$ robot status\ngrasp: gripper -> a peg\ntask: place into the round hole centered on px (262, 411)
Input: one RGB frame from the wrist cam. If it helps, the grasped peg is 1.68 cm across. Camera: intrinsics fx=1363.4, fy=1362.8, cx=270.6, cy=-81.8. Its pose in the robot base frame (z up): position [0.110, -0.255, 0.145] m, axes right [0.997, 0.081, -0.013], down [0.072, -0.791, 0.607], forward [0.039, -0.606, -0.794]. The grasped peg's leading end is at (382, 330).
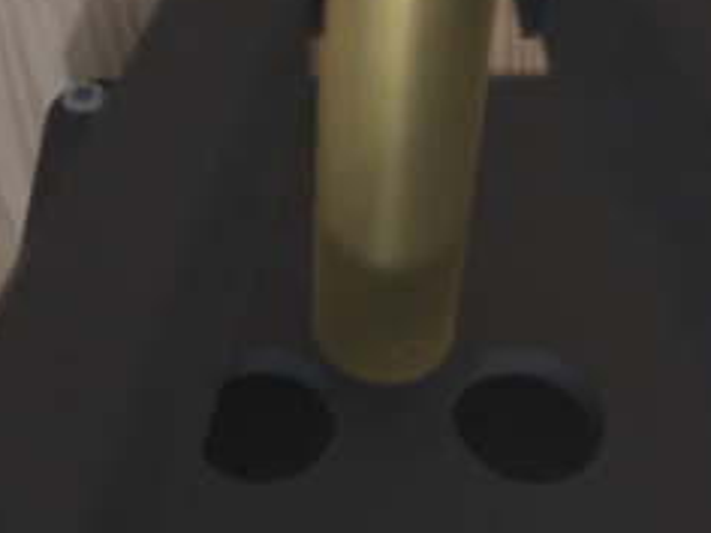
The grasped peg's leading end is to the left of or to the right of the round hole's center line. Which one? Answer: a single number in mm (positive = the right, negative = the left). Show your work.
Tip at (382, 330), round hole at (262, 411)
Gap along the axis ≈ 6.3 mm
Pushed straight in, it lands at (380, 361)
Its miss has a component of 117.5 px to the right
Scale that way ≈ 8.32 px/mm
Offset = 117.5 / 8.32 = 14.1 mm
Final answer: 14.1

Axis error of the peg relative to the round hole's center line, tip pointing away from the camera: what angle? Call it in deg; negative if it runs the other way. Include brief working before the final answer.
Tip at (382, 330)
50 mm back along its center line: (407, 15)
If it were straight, that would be at (401, 15)
The difference has a component of 0.1 px further from the camera
At about 6.84 px/mm, that's 0.1 / 6.84 = 0.0 mm
Its tail end leans asin(0.0 / 50) = 0° that way
Final answer: 0

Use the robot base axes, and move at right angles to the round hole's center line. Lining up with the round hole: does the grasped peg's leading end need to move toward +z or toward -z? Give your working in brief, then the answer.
Move to the right ≈ -14.1 mm, along [1.00, 0.09, 0.03]
Move further from the camera ≈ -7.4 mm, along [0.03, 0.00, -1.00]
z: -14.1 × 0.03 + -7.4 × -1.0 = 7.0 mm
Final answer: +z

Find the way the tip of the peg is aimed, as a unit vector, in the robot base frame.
[0.08, -1.00, 0.00]

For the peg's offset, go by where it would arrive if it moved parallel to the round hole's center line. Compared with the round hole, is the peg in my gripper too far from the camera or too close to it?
It's too far from the camera.

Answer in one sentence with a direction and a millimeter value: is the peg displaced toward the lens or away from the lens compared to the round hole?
It is displaced 7.4 mm away from the lens.

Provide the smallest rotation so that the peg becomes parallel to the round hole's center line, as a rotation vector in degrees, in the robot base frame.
[0, 0, 1]

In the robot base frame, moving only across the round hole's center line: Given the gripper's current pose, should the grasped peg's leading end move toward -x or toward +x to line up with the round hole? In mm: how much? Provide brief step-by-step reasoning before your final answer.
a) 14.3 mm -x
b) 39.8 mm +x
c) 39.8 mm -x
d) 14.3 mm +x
Move to the right ≈ -14.1 mm, along [1.00, 0.09, 0.03]
Move further from the camera ≈ -7.4 mm, along [0.03, 0.00, -1.00]
x: -14.1 × 1.0 + -7.4 × 0.03 = -14.3 mm
Final answer: a

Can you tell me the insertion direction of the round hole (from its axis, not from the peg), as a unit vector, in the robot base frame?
[0.09, -1.00, 0.00]

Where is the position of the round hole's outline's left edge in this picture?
(187, 409)

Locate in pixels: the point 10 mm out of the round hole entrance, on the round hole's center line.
(260, 361)

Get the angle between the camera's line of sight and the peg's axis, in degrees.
36°

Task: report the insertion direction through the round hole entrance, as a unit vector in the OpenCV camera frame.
[0.01, 0.79, 0.61]

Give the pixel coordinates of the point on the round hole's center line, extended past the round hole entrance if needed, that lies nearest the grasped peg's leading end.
(261, 380)

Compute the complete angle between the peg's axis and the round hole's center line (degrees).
1°

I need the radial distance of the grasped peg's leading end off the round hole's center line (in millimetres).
15.9 mm
